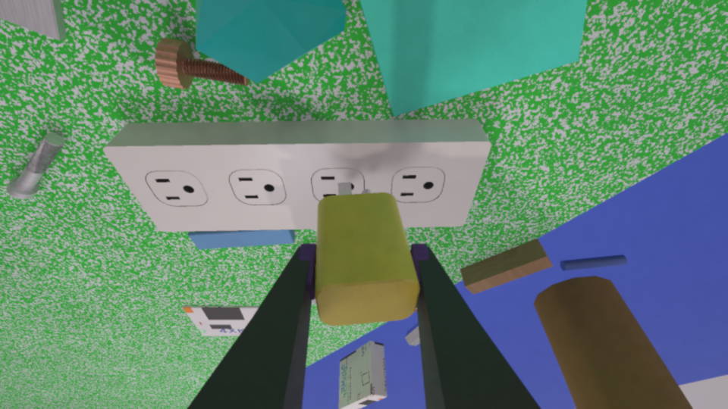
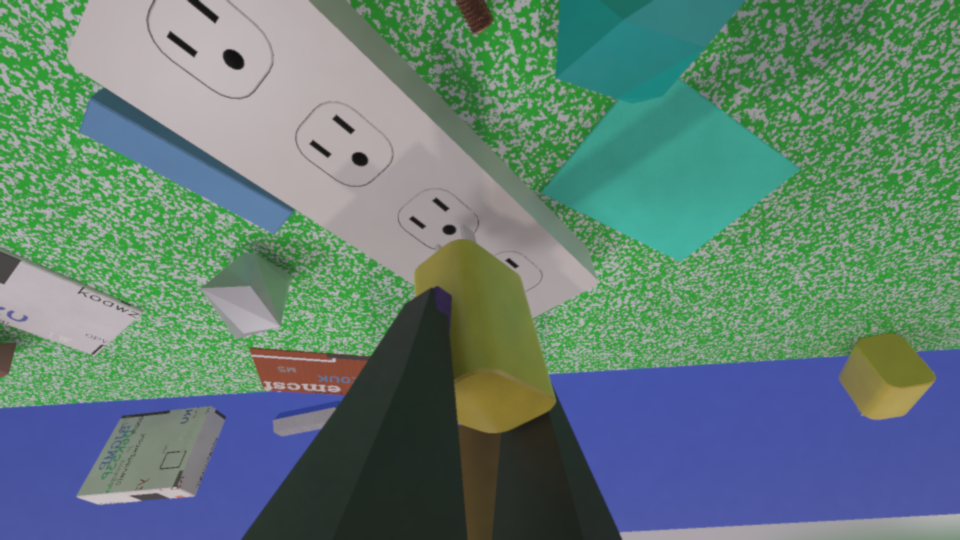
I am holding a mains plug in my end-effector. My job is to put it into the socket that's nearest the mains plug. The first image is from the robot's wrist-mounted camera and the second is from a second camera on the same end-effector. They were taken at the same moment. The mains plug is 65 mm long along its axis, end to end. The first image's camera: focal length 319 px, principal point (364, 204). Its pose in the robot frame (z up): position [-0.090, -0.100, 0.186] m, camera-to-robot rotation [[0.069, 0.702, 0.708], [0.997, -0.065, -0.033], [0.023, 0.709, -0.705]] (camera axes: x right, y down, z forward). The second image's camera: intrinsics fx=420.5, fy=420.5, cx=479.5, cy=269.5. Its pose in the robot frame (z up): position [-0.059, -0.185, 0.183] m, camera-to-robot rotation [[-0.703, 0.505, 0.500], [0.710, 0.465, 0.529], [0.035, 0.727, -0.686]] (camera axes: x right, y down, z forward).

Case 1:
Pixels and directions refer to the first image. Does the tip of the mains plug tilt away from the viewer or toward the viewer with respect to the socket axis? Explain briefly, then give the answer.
Tip at (354, 192)
50 mm back along its center line: (364, 271)
If it were straight, that would be at (355, 278)
The difference has a component of 5.9 px toward the viewer
At about 1.39 px/mm, that's 5.9 / 1.39 = 4.2 mm
Its tail end leans asin(4.2 / 50) = 5° that way, so its tip points away from the viewer
Final answer: Away
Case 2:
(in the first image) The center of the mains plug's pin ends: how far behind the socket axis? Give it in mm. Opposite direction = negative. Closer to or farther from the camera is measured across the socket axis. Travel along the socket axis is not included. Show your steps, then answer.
The first image: tip at (354, 192), socket at (338, 186)
The second image: tip at (463, 245), socket at (438, 221)
Let g be the gap along the axis, d the offset away from the first image's camera, and s the offset to the right in the first image
s ≈ 8.8 mm
In the first image it looks 2.4 mm out along the axis: 0.67 g + 0.74 d - 0.03 s = 2.4
In the second image it looks 9.9 mm across the axis (right is positive): -0.72 d + 0.7 s = 9.9
Solving: g = 9.7 mm, d = -5.2 mm
Final answer: -5.2
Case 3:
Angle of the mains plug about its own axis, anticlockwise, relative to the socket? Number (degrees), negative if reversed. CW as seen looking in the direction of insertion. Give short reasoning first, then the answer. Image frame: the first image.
Across its tip, its midline runs from (338, 193) to (370, 191)
Matched to the socket, that would run from (338, 193) to (370, 191)
So it's rolled about 0°
Final answer: 0
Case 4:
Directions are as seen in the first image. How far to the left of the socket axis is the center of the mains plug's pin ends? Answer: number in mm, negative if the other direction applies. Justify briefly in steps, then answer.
Tip at (354, 192), socket at (338, 186)
Gap along the axis ≈ 9.8 mm
Pushed straight in, it lands at (354, 180)
Its miss has a component of 16.5 px to the right
Scale that way ≈ 1.87 px/mm
Offset = 16.5 / 1.87 = 8.8 mm
Final answer: -8.8
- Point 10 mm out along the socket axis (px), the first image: (337, 199)
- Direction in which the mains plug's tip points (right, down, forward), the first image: [-0.09, -0.65, 0.76]
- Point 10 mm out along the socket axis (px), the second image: (437, 238)
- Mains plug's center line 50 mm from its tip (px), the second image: (483, 359)
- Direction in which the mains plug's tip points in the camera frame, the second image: [-0.14, -0.72, 0.68]
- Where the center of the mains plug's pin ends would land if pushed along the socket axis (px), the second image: (463, 228)
